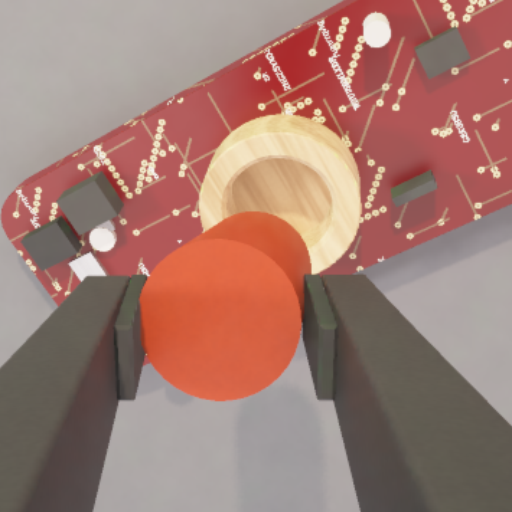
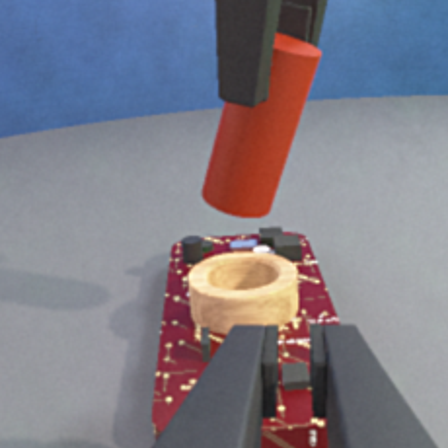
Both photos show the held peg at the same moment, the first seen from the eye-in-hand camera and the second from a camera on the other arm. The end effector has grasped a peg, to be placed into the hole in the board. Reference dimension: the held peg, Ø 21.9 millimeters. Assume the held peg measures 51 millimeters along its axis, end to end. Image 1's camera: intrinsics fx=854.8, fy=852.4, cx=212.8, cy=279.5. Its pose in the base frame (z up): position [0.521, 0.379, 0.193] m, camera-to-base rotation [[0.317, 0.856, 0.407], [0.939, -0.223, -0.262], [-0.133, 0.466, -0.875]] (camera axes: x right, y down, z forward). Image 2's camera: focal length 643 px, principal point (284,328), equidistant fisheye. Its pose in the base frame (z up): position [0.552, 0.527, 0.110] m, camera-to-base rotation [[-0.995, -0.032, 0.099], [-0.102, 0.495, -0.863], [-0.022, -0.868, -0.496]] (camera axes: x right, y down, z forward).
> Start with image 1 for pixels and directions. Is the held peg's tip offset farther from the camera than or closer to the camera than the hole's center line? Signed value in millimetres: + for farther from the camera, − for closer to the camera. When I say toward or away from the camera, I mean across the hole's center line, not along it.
3
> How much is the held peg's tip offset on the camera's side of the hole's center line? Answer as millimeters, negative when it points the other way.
-3
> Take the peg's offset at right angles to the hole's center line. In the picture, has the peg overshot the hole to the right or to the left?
It has overshot to the left.
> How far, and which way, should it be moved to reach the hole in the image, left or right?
3 mm right
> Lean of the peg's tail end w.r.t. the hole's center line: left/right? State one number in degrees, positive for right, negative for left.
-3.3
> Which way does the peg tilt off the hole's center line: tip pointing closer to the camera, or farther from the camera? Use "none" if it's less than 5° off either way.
farther
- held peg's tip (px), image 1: (253,268)
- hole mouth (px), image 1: (279,210)
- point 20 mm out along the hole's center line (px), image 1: (272,251)
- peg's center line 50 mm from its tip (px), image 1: (218,320)
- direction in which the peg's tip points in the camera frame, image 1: [0.14, -0.15, 0.98]
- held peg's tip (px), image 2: (236,199)
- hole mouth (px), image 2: (242,272)
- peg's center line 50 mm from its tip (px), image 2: (282,44)
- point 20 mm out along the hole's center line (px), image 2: (239,212)
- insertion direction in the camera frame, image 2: [0.02, 0.87, 0.50]
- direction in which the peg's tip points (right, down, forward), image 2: [-0.28, 0.76, 0.58]
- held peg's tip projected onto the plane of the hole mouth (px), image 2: (240,267)
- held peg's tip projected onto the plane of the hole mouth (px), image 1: (263,220)
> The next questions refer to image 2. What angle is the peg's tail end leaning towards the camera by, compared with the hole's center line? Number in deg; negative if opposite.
9.0
